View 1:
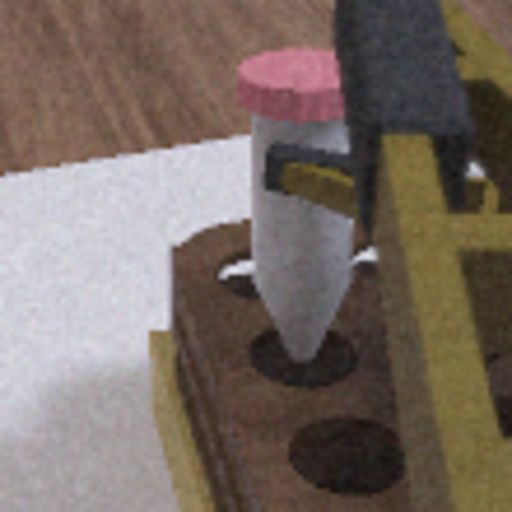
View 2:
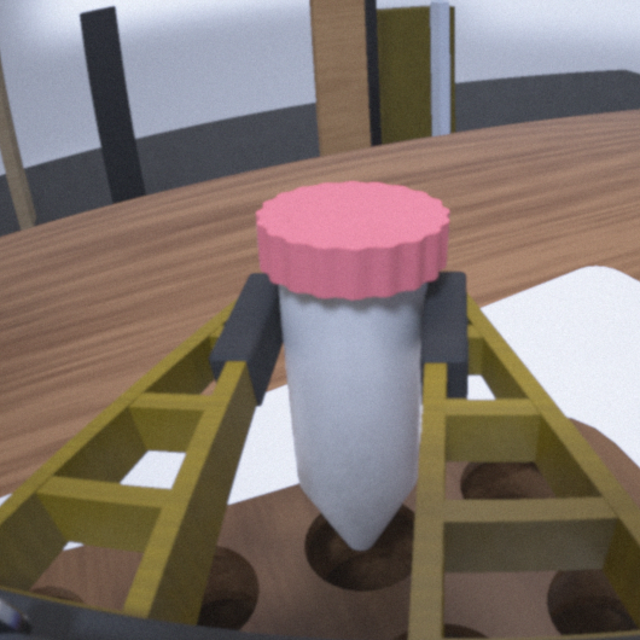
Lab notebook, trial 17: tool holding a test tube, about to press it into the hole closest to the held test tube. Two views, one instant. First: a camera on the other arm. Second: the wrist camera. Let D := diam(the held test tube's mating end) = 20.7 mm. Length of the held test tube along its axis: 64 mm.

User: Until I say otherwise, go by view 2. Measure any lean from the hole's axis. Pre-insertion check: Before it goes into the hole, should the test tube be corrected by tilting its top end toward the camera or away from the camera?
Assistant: Its top end should be tilted 2° toward the camera.
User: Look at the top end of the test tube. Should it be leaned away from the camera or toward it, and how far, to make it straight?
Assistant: Toward the camera, 2 degrees
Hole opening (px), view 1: (302, 354)
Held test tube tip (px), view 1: (302, 355)
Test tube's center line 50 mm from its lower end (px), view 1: (302, 136)
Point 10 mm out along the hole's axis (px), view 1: (304, 314)
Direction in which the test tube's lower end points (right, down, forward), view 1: [0.02, 0.95, 0.30]
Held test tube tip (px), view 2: (360, 539)
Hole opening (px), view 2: (365, 540)
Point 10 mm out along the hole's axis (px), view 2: (359, 506)
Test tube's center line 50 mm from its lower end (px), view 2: (353, 306)
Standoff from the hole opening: 0.4 mm
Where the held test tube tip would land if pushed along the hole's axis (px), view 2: (360, 541)
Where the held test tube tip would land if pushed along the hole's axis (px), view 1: (302, 356)
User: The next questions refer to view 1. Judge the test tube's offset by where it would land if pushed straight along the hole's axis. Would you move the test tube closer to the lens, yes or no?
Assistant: No
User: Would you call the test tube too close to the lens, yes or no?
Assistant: Yes
